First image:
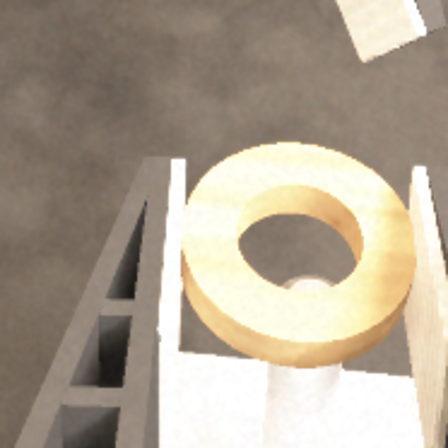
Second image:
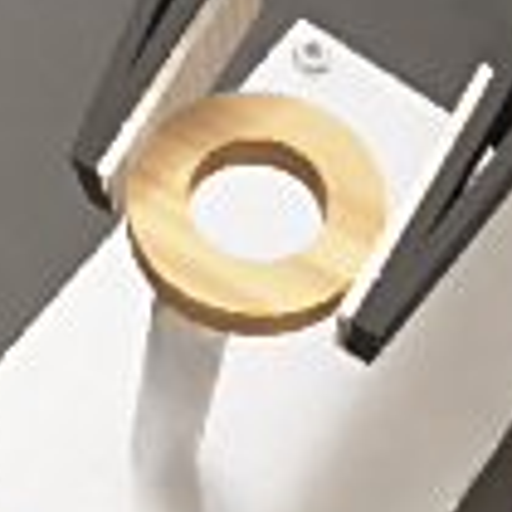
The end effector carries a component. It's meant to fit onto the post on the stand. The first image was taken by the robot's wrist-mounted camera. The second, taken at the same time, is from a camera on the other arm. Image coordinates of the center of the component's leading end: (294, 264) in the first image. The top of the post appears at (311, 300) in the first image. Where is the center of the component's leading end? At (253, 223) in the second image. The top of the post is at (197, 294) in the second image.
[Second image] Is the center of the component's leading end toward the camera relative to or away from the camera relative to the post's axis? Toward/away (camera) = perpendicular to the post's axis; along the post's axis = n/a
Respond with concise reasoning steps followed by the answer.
The second image: bottom at (253, 223), post at (197, 294)
The first image: bottom at (294, 264), post at (311, 300)
Let g be the gap along the axis, d the offset away from the second image's camera, and s the offset to the right in the second image
s ≈ 4.0 mm
In the second image it looks 8.1 mm out along the axis: 0.44 g + 0.9 d - 0.02 s = 8.1
In the first image it looks 3.5 mm out along the axis: 0.56 g - 0.74 d - 0.36 s = 3.5
Solving: g = 12.7 mm, d = 2.9 mm
So: Away
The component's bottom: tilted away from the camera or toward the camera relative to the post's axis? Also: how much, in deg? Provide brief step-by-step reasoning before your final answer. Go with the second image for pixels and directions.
If it were straight, the component would be seen about 29° from end-on
It's seen about 30° from end-on
Its back end leans 30 - 29 = 1° away from the camera, so its bottom points toward the camera
So: Toward, 1 degree
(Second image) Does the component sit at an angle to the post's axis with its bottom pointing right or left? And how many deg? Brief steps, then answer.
Bottom at (253, 223)
10 mm back along its center line: (261, 171)
If it were straight, that would be at (266, 175)
The difference has a component of 5.2 px left
At about 10.44 px/mm, that's 5.2 / 10.44 = 0.5 mm
Its back end leans asin(0.5 / 10) = 3° that way, so its bottom points right
So: Right, 3 degrees
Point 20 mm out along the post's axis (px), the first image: (323, 194)
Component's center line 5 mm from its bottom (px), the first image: (299, 237)
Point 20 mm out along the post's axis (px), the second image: (216, 204)
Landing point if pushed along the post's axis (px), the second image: (239, 279)
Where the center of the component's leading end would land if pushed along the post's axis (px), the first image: (288, 329)
